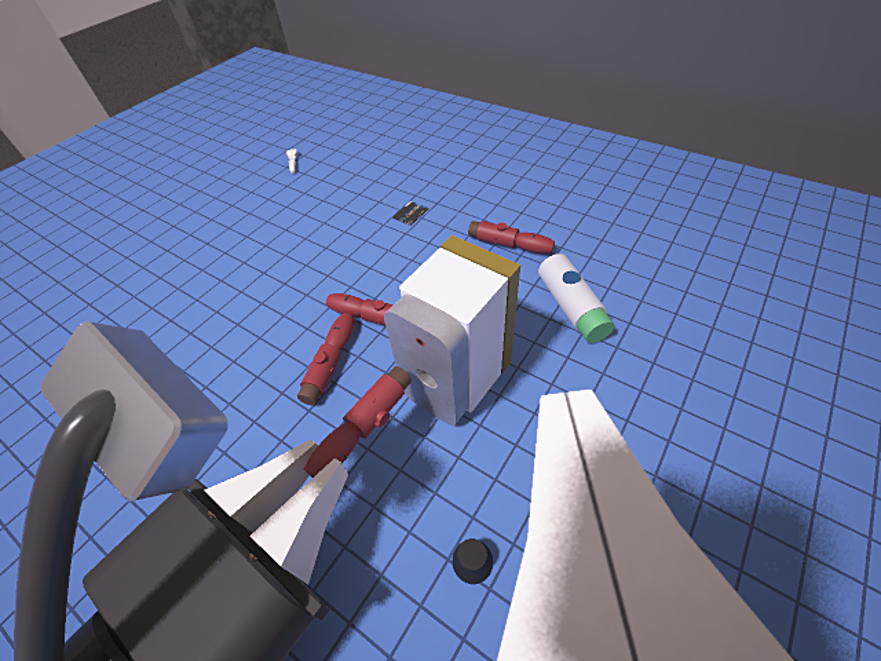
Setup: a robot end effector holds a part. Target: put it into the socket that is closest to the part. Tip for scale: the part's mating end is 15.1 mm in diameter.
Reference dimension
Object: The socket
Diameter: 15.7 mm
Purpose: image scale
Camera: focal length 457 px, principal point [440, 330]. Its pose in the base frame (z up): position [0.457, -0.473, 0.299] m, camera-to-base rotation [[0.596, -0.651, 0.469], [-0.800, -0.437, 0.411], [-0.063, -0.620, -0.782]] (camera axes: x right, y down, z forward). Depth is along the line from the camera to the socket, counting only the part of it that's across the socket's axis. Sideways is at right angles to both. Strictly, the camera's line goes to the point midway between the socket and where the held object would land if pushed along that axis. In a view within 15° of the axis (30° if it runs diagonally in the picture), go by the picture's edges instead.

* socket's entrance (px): [426, 378]
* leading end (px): [403, 374]
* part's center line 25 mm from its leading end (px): [377, 402]
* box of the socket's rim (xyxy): [416, 370, 435, 387]
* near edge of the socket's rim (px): [429, 375]
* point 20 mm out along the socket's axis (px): [406, 401]
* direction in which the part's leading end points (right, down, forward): [0.60, -0.65, 0.47]
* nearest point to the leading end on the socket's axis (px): [419, 386]
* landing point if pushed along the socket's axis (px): [409, 366]
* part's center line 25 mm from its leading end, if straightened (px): [377, 402]
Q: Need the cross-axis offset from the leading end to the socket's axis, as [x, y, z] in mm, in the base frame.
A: [0.0, -13.4, -2.6]
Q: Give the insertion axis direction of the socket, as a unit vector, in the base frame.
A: [1.00, 0.00, 0.00]
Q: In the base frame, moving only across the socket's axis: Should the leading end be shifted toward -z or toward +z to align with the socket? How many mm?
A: 3 mm -z
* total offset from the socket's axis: 14 mm
